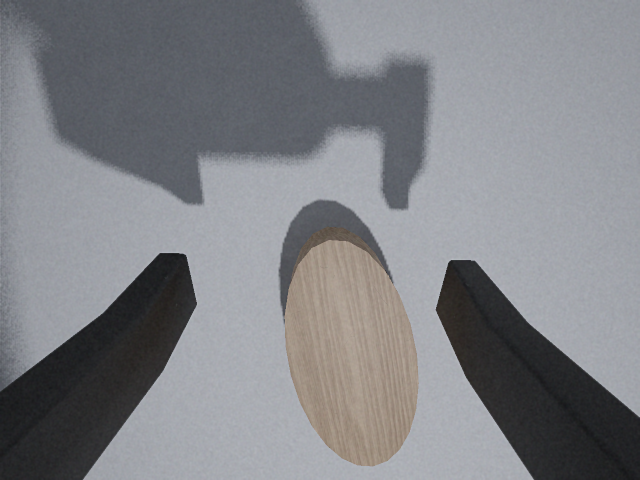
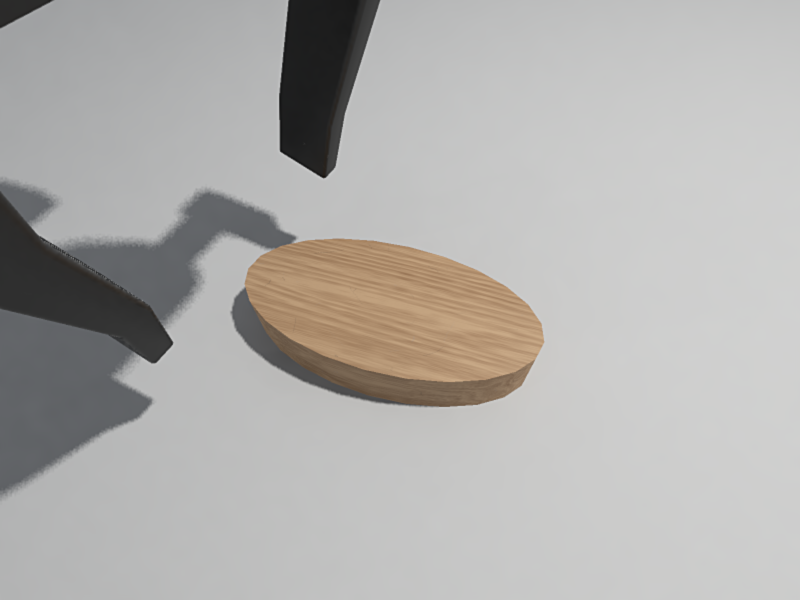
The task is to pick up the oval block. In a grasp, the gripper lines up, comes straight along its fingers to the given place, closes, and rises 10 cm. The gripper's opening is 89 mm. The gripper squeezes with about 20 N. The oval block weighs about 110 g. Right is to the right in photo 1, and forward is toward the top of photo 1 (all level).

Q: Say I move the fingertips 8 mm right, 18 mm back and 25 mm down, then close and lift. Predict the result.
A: The fingers miss it, and close on air.
